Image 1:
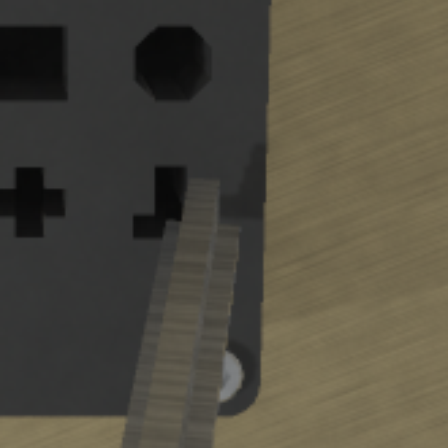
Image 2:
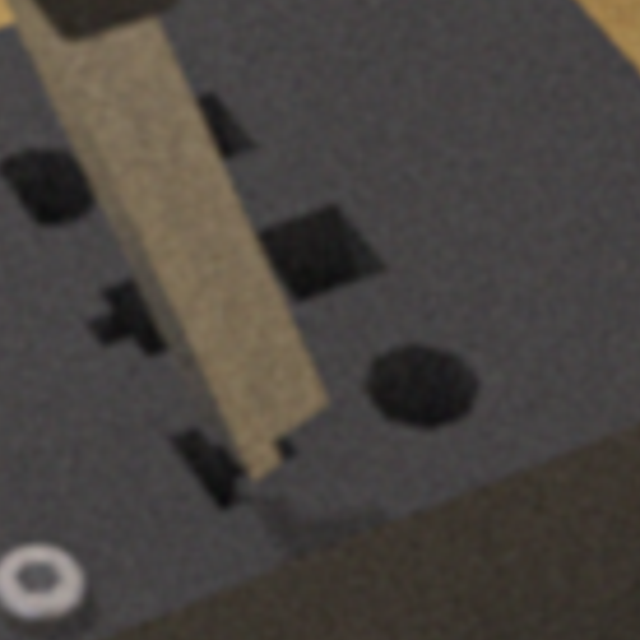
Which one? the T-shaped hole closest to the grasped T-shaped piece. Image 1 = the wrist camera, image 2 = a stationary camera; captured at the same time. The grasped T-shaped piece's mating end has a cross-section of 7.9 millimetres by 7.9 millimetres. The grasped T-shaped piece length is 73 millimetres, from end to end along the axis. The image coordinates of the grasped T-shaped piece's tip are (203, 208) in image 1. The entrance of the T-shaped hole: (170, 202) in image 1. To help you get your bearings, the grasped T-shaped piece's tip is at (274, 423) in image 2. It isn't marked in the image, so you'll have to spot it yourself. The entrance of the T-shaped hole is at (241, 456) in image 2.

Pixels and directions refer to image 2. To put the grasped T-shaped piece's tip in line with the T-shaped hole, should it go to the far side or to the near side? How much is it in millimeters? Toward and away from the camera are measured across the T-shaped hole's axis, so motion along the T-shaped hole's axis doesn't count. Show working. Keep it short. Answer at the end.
Image 2: tip at (274, 423), T-shaped hole at (241, 456)
Image 1: tip at (203, 208), T-shaped hole at (170, 202)
Let g be the gap along the axis, d the offset away from image 2's camera, and s the offset to the right in image 2
s ≈ 2.2 mm
In image 2 it looks 2.6 mm out along the axis: 0.67 g + 0.74 d = 2.6
In image 1 it looks 2.0 mm out along the axis: 0.25 g - 0.82 d - 0.52 s = 2.0
Solving: g = 6.1 mm, d = -2.0 mm
So: Far side, 2.0 mm

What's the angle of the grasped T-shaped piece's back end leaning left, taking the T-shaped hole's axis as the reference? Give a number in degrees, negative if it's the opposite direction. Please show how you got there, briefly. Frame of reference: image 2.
Tip at (274, 423)
30 mm back along its center line: (143, 137)
If it were straight, that would be at (303, 125)
The difference has a component of 158.9 px left
At about 14.44 px/mm, that's 158.9 / 14.44 = 11.0 mm
Its back end leans asin(11.0 / 30) = 22° that way, so its tip points right
So: 22
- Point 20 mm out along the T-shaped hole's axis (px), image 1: (190, 248)
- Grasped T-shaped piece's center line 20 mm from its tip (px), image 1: (185, 316)
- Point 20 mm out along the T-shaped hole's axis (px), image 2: (259, 265)
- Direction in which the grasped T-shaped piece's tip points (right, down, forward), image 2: [0.30, 0.76, 0.58]
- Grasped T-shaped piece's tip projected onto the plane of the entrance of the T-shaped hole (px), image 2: (269, 479)
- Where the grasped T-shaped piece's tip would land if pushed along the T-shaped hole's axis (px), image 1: (197, 196)

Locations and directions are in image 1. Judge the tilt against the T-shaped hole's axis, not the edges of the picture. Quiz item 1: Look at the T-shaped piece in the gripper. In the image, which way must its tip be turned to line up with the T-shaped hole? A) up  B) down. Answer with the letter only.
B

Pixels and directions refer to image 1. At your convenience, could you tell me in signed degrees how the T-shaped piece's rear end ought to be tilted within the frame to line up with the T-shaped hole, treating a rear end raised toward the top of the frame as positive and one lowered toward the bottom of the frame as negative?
+18°

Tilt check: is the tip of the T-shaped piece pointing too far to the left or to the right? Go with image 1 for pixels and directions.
right

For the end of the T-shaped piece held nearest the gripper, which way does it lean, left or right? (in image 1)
left

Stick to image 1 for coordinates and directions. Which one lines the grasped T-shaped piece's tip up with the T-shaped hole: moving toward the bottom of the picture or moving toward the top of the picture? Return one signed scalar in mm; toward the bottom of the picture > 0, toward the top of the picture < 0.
0.7

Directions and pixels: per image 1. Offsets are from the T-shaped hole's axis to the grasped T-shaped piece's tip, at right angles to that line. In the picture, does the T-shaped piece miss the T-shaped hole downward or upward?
It misses upward in the picture.
